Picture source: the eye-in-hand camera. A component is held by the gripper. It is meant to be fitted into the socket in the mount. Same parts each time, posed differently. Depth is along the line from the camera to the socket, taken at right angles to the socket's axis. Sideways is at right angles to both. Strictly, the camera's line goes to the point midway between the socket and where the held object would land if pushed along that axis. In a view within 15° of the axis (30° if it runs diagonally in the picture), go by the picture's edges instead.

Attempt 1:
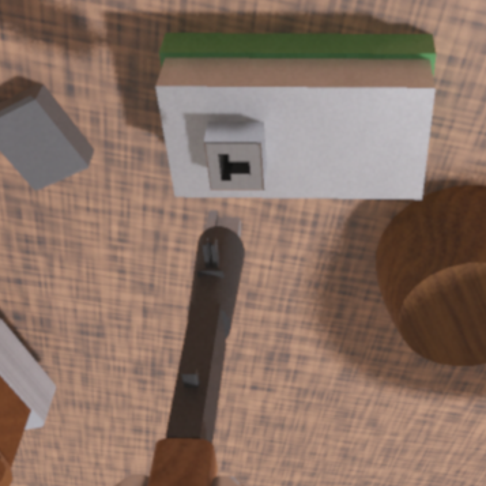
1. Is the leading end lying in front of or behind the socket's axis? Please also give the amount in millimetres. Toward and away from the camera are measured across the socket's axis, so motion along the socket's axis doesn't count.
0 mm

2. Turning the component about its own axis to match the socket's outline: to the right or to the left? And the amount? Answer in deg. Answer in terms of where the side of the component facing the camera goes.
0°

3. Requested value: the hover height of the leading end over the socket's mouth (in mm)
19

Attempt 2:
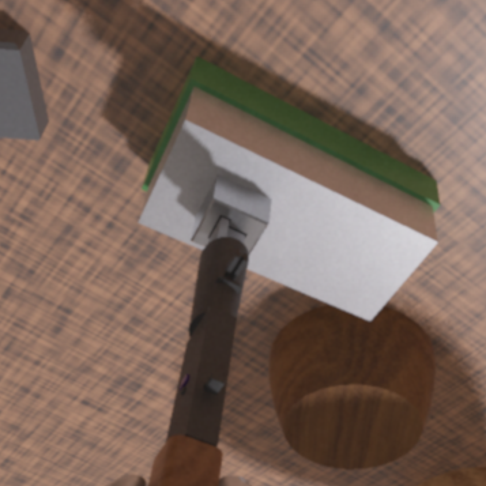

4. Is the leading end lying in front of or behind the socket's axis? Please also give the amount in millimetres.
0 mm

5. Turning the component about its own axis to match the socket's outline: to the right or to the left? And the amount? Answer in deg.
1° left

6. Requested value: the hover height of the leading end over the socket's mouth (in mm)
0

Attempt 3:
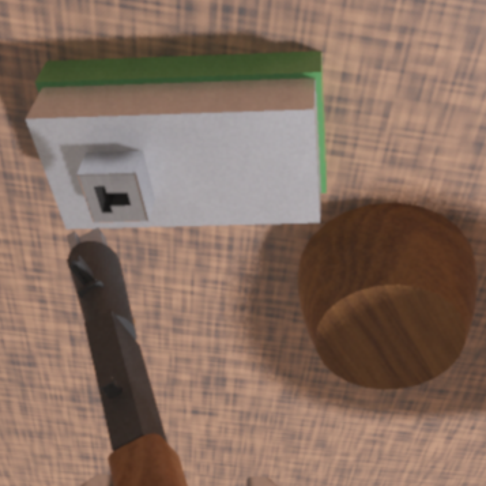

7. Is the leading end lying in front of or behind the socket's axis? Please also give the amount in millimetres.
1 mm behind

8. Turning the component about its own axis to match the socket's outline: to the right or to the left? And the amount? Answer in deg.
16° right

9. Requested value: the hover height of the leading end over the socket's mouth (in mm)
13
